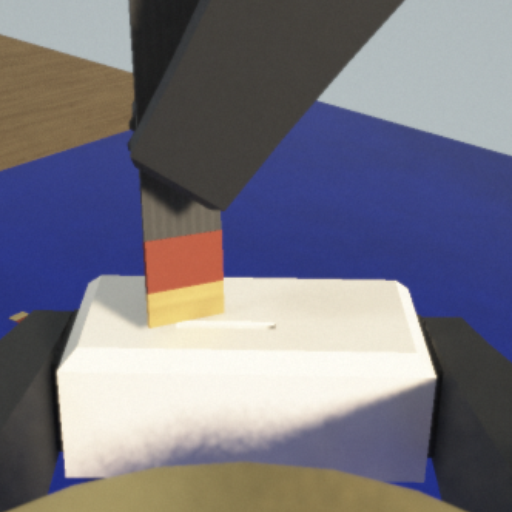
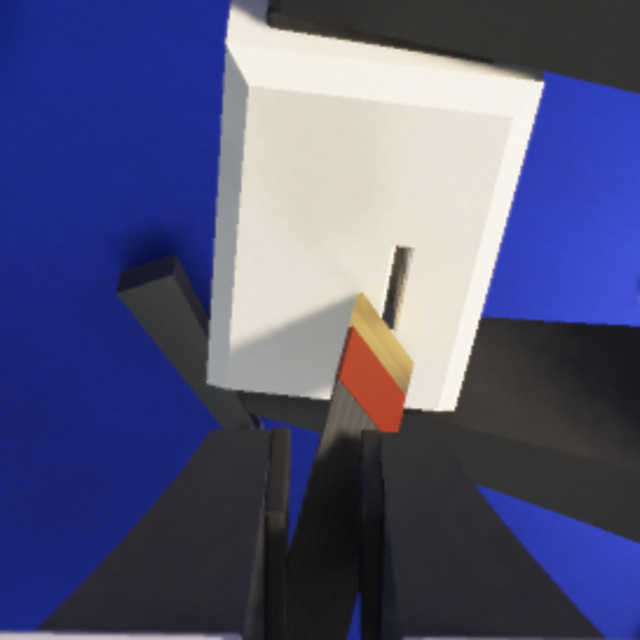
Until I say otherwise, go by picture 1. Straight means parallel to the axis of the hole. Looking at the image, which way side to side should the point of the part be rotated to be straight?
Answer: Left
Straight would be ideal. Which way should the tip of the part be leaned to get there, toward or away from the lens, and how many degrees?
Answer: Away from the lens, 9°
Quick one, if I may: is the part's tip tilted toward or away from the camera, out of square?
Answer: Toward
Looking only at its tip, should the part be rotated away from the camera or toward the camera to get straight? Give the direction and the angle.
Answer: Away from the camera, 9°
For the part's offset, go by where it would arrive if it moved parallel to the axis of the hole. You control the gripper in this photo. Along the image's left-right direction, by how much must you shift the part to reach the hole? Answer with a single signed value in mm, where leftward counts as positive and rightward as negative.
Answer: -4.6 mm
